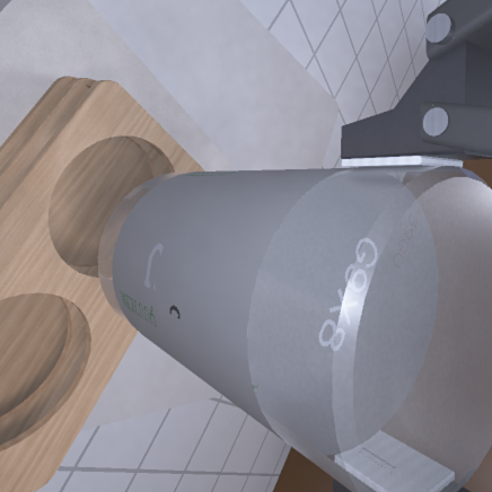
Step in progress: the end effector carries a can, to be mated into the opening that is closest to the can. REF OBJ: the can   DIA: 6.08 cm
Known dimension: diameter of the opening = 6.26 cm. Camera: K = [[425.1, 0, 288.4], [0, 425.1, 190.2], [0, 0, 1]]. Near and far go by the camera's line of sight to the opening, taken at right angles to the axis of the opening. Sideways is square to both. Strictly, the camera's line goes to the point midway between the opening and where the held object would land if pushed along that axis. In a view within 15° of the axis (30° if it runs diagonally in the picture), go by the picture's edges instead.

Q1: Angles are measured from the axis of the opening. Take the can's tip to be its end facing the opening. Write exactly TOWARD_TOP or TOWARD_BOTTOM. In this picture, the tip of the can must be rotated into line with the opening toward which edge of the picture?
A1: TOWARD_TOP
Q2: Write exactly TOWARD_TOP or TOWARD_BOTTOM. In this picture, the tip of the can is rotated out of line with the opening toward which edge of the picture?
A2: TOWARD_BOTTOM
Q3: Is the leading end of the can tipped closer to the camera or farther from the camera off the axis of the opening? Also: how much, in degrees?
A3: Farther, 19°
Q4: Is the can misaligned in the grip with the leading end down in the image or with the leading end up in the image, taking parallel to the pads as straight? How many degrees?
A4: 0°
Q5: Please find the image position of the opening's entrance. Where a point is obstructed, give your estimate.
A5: (122, 207)
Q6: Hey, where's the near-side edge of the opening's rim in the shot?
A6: (57, 180)
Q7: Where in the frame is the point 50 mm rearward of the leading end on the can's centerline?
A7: (258, 275)
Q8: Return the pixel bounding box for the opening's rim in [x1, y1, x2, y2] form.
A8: [48, 135, 178, 277]
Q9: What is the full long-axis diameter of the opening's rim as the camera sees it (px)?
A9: 149 px
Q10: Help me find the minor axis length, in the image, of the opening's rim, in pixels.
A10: 123 px
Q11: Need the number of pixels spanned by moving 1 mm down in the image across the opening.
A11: 2.3
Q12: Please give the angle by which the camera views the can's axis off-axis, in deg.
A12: 27°
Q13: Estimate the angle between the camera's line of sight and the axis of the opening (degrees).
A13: 37°
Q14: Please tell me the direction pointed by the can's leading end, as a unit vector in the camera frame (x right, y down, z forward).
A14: [-0.64, -0.02, 0.77]
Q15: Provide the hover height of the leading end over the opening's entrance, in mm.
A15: 41 mm
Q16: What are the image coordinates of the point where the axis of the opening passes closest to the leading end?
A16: (187, 231)
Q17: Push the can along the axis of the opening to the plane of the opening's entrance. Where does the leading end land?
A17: (116, 225)
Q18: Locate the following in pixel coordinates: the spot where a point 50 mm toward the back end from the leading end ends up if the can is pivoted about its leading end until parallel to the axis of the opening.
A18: (287, 296)
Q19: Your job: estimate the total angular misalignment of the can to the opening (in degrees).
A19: 19°
